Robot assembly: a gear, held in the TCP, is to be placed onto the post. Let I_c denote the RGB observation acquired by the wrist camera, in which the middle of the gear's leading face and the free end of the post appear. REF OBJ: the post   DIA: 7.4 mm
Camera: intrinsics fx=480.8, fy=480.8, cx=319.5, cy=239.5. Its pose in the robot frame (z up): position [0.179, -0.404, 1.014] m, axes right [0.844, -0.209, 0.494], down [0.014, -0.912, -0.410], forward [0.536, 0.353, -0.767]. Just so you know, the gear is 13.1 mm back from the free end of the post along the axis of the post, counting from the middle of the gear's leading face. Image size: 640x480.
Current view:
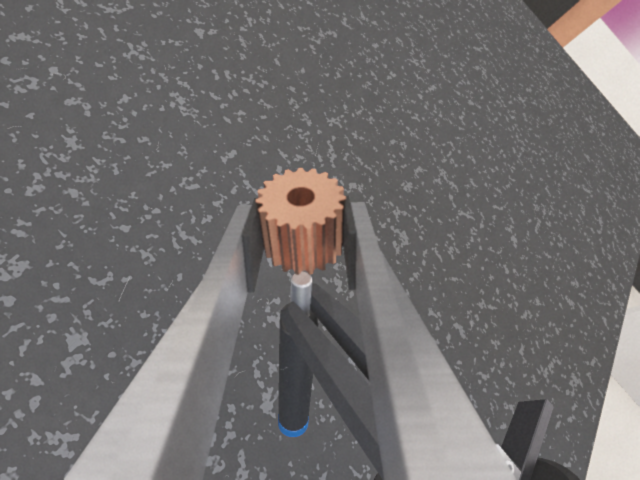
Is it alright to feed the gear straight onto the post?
Not yet. Swing the gear's rear end 5° to the right and 4° further from the camera, pivoting on its leading end. Shift the gear 4.1 mm nearer to the camera. Then push it straight on.

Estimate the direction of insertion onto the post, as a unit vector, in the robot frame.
[0.32, -0.40, -0.86]

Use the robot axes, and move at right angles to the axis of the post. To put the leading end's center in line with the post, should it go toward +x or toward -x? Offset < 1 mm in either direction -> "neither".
-x

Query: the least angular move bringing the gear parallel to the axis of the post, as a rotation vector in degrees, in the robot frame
[-2, 5, -3]
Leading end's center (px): [303, 243]
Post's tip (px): [301, 278]
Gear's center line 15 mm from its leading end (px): [301, 211]
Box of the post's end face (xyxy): [292, 271, 310, 285]
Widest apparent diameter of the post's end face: 18 px
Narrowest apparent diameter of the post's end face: 14 px
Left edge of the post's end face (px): [292, 277]
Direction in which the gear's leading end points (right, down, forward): [0.02, 0.67, 0.74]
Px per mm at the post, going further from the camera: 2.2
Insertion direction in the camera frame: [-0.07, 0.72, 0.69]
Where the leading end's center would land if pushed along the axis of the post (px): [302, 269]
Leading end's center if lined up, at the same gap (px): [303, 251]
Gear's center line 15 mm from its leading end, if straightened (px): [305, 208]
